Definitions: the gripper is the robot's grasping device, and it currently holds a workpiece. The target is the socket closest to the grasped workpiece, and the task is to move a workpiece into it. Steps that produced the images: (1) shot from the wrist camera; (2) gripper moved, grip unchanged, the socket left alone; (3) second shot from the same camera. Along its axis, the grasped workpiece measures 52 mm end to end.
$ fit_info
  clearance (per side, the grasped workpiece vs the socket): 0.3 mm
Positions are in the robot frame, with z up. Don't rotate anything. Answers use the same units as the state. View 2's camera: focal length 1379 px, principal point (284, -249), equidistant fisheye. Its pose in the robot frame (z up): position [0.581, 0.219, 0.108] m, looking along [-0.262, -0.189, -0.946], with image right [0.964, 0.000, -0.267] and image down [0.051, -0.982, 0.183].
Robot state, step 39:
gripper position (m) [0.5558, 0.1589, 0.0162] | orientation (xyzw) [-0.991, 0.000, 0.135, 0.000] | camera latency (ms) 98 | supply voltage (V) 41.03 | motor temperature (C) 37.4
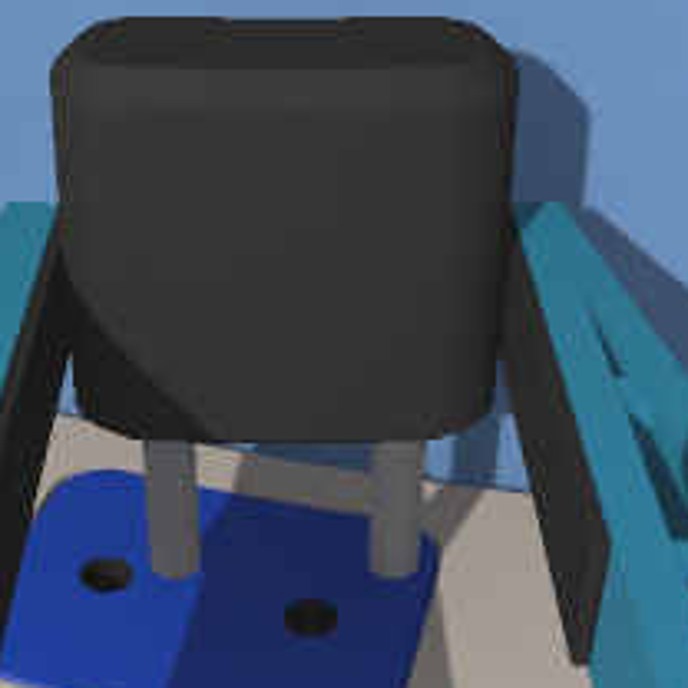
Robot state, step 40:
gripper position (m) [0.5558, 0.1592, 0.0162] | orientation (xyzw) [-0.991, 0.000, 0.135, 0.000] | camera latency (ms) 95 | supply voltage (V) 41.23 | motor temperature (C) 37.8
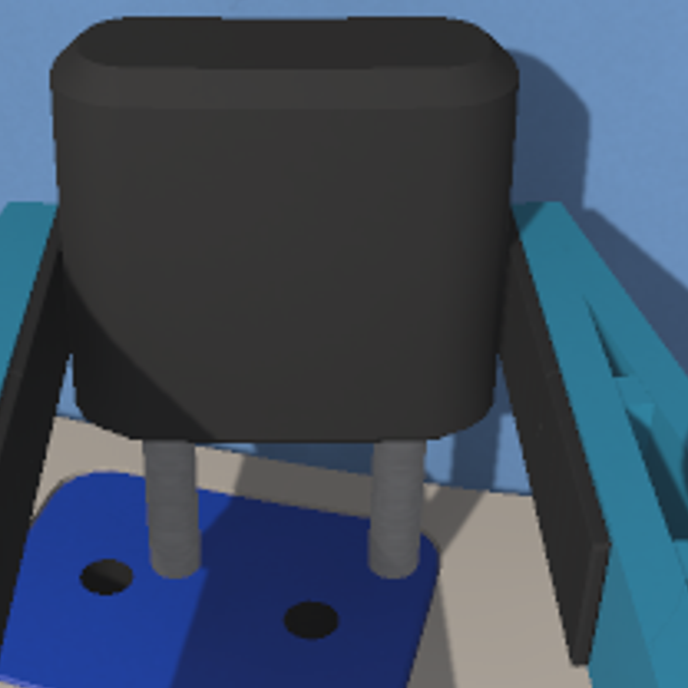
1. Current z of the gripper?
0.0162 m

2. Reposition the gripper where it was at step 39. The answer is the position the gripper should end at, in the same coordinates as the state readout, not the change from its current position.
[0.5558, 0.1589, 0.0162]

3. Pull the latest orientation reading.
[-0.991, 0.000, 0.135, 0.000]

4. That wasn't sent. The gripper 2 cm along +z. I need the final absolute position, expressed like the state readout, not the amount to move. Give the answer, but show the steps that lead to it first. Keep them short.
Now at [0.5558, 0.1592, 0.0162]
Move by [0.0000, 0.0000, 0.0200]
x: 0.5558 + 0.0000 = 0.5558
y: 0.1592 + 0.0000 = 0.1592
z: 0.0162 + 0.0200 = 0.0362
=> [0.5558, 0.1592, 0.0362]
